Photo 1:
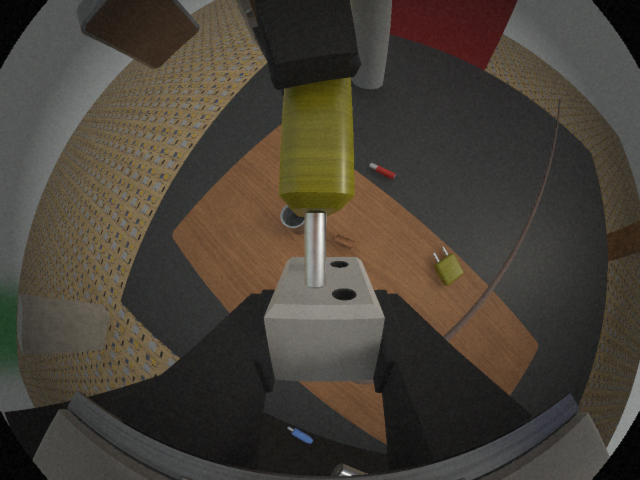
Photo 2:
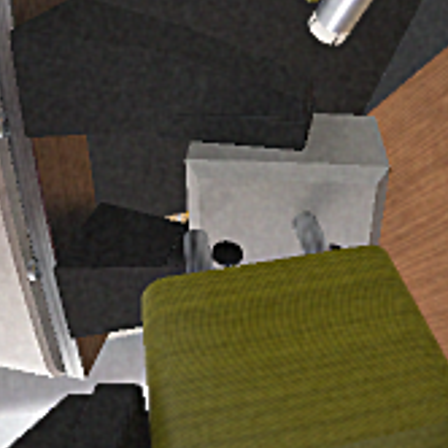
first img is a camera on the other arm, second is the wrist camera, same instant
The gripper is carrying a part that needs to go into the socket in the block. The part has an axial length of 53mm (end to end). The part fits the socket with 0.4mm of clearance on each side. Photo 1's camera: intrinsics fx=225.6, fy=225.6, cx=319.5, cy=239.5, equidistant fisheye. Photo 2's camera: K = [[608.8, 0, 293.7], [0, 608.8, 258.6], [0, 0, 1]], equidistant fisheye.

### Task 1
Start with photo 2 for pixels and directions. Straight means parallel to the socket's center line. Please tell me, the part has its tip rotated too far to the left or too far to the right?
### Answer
Too far to the left.

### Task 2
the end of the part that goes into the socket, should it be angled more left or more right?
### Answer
right

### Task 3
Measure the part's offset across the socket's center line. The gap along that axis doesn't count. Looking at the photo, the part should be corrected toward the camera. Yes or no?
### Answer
No

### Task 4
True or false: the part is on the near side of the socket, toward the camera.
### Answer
True

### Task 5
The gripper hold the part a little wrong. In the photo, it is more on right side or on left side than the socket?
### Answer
Left side

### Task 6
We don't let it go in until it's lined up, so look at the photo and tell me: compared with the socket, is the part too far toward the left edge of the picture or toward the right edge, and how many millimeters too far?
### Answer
Toward the left edge, 5.5 mm

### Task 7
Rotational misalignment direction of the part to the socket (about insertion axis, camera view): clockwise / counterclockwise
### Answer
counterclockwise
